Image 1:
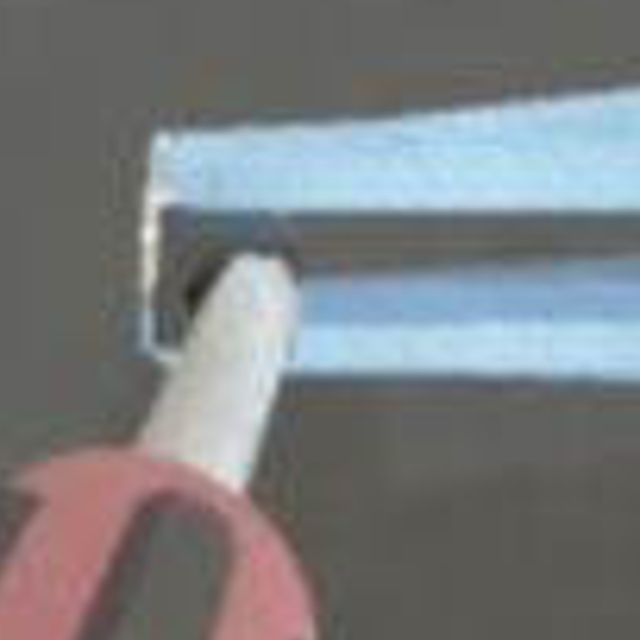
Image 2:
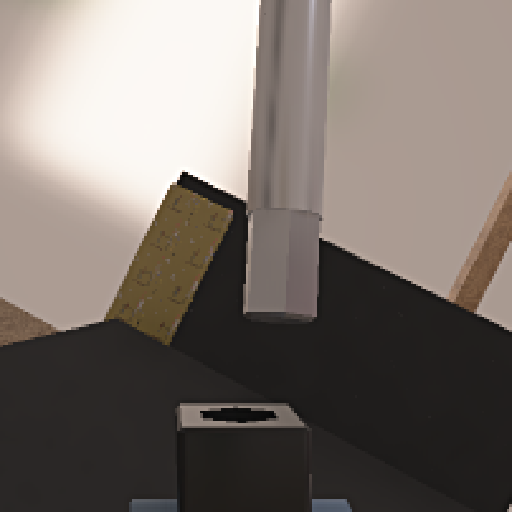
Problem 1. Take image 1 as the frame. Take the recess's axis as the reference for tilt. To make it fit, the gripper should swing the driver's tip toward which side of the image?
Left
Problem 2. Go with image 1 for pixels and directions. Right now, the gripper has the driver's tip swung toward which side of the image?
Right
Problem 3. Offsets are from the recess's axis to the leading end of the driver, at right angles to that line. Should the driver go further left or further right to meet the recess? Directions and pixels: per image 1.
left
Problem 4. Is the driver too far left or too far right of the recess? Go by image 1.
right
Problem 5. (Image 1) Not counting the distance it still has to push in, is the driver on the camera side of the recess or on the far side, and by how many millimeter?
On the camera side, 3 mm.
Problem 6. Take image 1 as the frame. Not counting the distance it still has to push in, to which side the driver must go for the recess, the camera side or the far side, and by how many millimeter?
To the far side, 3 mm.
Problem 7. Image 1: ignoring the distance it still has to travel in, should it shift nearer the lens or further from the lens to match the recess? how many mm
further from the lens, 3 mm
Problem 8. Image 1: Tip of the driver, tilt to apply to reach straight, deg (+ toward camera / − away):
7°
